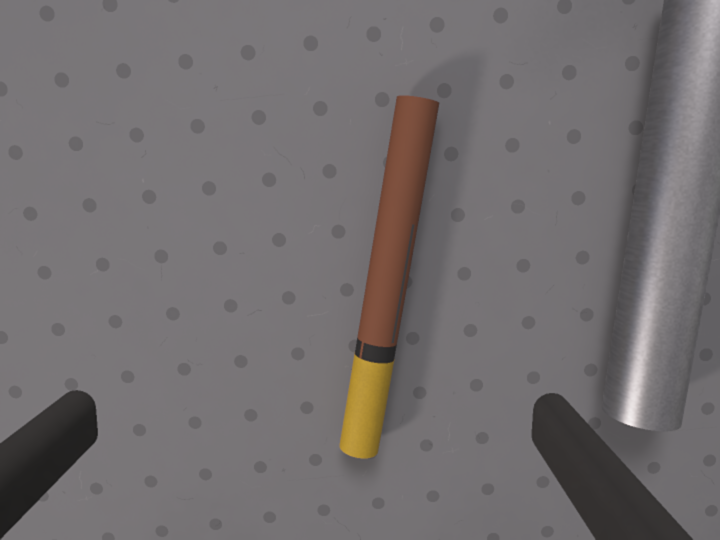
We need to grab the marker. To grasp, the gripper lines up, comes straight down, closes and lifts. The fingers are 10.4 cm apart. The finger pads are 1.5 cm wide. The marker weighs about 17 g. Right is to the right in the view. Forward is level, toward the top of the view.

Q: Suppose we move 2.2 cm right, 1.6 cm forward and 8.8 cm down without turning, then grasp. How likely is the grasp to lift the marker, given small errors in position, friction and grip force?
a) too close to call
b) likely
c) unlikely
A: a

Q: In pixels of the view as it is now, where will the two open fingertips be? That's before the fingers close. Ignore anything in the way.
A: (253, 281) and (521, 283)

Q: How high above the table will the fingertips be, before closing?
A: 0.9 cm

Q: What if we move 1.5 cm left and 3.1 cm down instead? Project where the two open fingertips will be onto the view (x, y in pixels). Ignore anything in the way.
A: (95, 373) and (449, 375)

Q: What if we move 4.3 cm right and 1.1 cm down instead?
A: (284, 401) and (687, 403)

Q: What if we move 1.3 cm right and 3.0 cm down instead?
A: (187, 374) and (543, 376)

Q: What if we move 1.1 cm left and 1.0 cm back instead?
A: (53, 460) and (482, 462)

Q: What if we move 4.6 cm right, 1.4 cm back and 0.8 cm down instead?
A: (295, 457) and (698, 459)

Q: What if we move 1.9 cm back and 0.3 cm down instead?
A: (109, 487) and (524, 489)
